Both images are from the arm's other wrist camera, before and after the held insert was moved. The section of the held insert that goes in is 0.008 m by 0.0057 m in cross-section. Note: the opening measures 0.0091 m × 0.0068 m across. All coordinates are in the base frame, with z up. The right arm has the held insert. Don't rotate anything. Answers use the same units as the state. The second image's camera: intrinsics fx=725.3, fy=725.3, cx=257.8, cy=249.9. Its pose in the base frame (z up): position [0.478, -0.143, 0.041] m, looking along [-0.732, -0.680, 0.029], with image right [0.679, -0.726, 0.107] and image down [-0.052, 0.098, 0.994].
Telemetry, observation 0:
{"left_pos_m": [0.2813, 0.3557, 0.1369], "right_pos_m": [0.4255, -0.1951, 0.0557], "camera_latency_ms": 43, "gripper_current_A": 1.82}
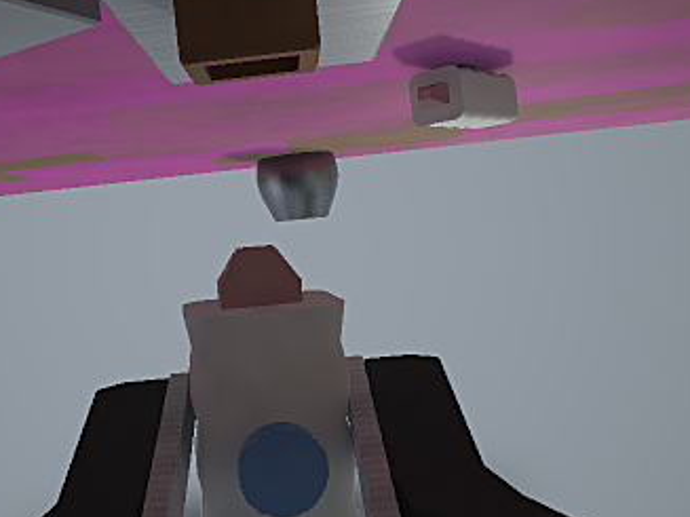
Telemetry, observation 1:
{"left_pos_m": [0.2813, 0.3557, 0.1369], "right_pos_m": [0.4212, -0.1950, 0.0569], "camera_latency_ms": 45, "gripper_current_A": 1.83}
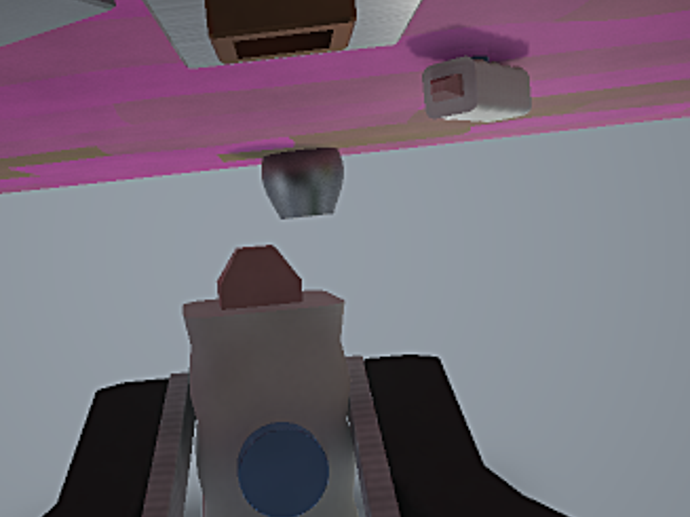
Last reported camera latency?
45 ms
